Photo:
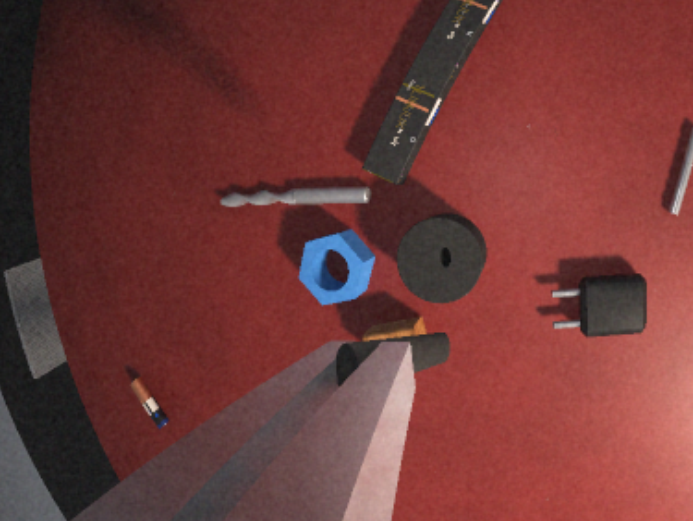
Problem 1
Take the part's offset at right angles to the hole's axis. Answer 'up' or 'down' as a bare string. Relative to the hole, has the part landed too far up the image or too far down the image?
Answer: down

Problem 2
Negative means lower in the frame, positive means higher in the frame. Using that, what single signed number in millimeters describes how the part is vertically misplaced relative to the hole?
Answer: -14.4 mm

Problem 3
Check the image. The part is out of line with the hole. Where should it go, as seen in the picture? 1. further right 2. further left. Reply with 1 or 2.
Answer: 2

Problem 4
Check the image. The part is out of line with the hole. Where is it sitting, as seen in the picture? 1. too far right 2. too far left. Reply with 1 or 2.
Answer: 1

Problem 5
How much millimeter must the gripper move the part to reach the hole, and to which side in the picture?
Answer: 13.6 mm to the left

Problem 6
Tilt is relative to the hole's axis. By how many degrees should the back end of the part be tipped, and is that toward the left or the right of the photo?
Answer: 7°, toward the right.

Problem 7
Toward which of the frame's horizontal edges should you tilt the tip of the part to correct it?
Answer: Toward the top edge
